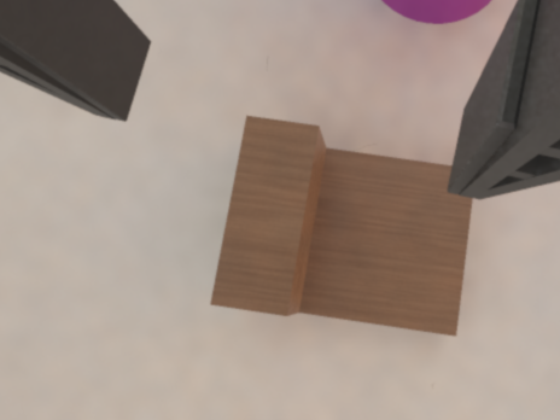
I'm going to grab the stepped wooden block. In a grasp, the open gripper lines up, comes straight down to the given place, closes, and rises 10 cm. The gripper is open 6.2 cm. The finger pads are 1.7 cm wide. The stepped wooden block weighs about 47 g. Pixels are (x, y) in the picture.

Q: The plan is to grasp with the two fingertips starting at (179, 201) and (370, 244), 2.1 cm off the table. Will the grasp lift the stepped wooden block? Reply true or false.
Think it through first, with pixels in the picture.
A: Way in: clear.
The fingers overlap it by 1.6 cm from their tips.
Width at the pads: 2.2 cm
Once gripped, the pads press on it head-on.
Weight: about 47 g
Center of mass: (328, 230), 1.6 cm horizontally from the middle of where it's gripped
The pads can hold that.
Answer: true
